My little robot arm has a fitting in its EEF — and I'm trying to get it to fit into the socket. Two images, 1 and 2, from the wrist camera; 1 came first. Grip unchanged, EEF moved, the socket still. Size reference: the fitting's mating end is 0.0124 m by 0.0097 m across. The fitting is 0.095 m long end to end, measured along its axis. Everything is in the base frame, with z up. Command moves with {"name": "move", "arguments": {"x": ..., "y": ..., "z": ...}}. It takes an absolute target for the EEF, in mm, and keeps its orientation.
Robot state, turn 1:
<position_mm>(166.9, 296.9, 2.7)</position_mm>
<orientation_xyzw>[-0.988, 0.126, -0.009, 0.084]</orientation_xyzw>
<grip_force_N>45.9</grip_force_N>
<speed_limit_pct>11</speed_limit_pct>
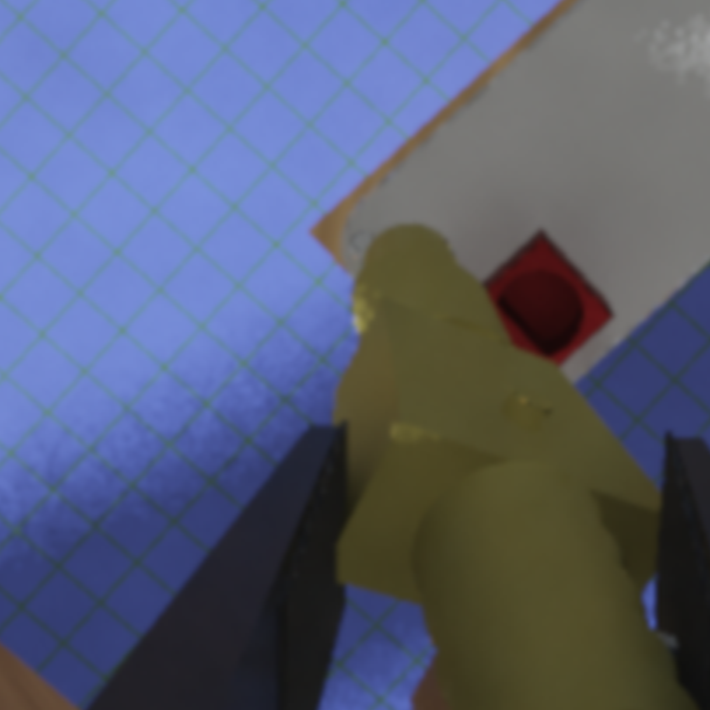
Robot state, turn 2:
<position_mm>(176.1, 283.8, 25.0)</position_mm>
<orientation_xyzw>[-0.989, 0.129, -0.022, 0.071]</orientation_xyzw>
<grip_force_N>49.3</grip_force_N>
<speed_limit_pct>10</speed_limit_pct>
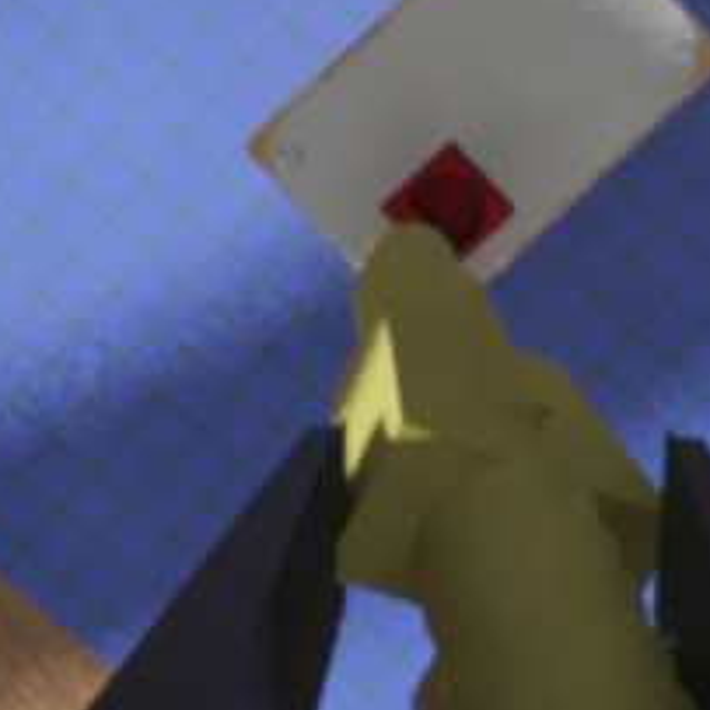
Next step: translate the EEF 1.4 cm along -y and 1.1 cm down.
{"name": "move", "arguments": {"x": 176.1, "y": 269.8, "z": 14.0}}
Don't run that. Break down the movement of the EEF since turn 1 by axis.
(9.2, -13.1, 22.3)
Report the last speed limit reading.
10%
